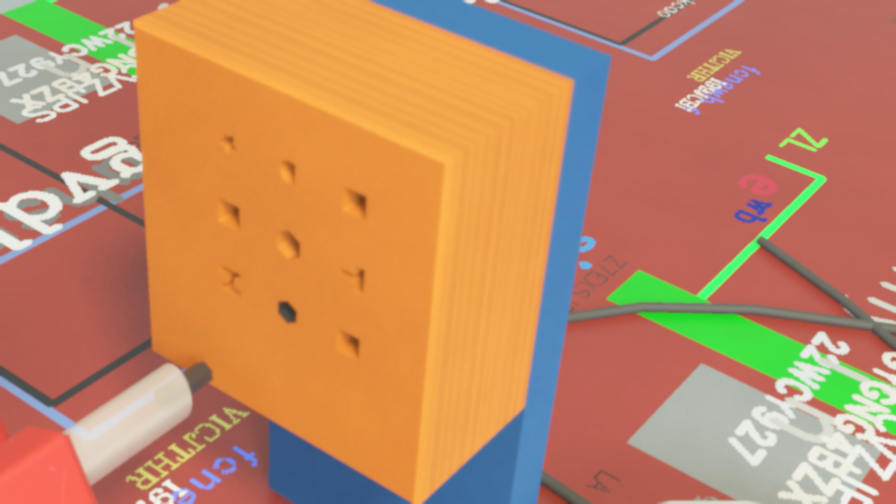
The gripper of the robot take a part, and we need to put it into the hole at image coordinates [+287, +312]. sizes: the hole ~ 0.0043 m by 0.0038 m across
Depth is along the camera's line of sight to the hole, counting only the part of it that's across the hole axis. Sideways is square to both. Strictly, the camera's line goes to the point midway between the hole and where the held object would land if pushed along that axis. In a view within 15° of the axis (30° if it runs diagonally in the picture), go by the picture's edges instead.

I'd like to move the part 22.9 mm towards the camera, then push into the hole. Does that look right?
No. Turn the part 4° clockwise, as seen from its back end. Then make that move, and guide it straight in.
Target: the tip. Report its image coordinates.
(205, 370)
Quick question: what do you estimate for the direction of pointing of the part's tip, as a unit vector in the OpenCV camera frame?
[0.58, -0.42, 0.69]
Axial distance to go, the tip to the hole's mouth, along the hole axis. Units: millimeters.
3.2 mm
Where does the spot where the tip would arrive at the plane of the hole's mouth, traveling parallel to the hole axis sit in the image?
(219, 361)
